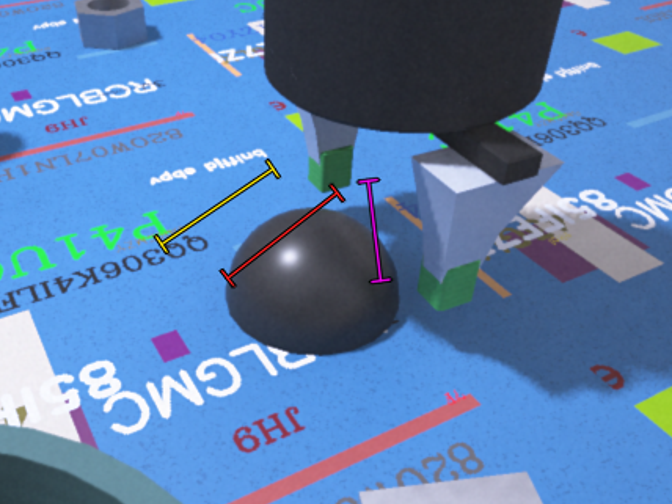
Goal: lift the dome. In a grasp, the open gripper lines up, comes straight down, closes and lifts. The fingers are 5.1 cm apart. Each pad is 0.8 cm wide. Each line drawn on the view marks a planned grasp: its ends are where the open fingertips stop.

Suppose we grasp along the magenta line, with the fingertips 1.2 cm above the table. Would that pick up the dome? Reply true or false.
false
